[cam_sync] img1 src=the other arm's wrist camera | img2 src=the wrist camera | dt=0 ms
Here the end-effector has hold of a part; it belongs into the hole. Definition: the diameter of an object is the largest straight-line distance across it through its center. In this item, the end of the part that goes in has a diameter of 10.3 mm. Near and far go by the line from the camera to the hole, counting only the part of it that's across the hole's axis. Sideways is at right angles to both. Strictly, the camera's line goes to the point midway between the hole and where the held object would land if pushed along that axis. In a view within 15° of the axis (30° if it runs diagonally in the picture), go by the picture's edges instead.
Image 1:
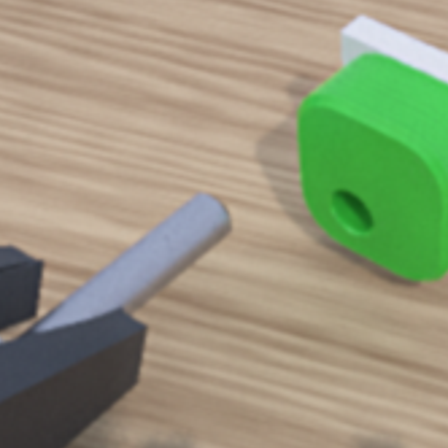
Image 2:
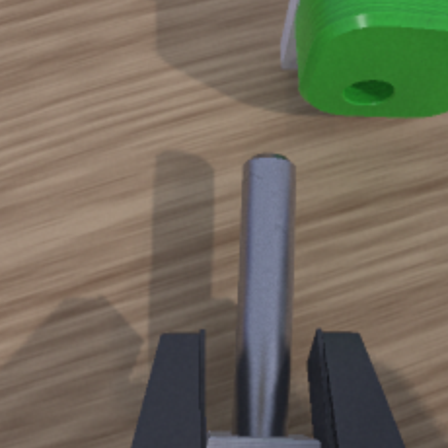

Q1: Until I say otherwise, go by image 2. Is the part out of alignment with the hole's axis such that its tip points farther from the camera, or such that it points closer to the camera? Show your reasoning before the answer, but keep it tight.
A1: If it were straight, the part would be seen about 68° from end-on
It's seen about 69° from end-on
Its rear end leans 69 - 68 = 1° farther from the camera, so its tip points closer to the camera
=> Closer

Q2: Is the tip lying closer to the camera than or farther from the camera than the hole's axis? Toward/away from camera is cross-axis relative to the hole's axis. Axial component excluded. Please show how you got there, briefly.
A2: Image 2: tip at (269, 159), hole at (369, 93)
Image 1: tip at (218, 209), hole at (351, 212)
Let g be the gap along the axis, d the offset away from image 2's camera, and s the offset to the right in image 2
s ≈ -20.9 mm
In image 2 it looks 10.8 mm out along the axis: 0.89 g + 0.46 d + 0.04 s = 10.8
In image 1 it looks -18.4 mm across the axis (down is positive): 0.7 d + 0.71 s = -18.4
Solving: g = 15.7 mm, d = -5.1 mm
=> Closer

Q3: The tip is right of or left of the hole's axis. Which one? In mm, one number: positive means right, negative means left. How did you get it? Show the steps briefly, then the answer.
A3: Tip at (269, 159), hole at (369, 93)
Gap along the axis ≈ 15.7 mm
Pushed straight in, it lands at (266, 88)
Its miss has a component of 102.2 px left
Scale that way ≈ 4.88 px/mm
Offset = 102.2 / 4.88 = 20.9 mm
=> -20.9

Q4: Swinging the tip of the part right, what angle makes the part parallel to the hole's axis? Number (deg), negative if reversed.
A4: -3
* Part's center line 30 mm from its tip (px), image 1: (107, 299)
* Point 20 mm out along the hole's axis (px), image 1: (288, 270)
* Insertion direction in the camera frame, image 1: [0.57, -0.62, 0.54]
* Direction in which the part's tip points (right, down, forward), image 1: [0.61, -0.62, 0.50]
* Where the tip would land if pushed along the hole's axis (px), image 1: (268, 167)

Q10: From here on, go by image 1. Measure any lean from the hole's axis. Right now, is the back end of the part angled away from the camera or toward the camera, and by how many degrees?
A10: Away from the camera, 4 degrees
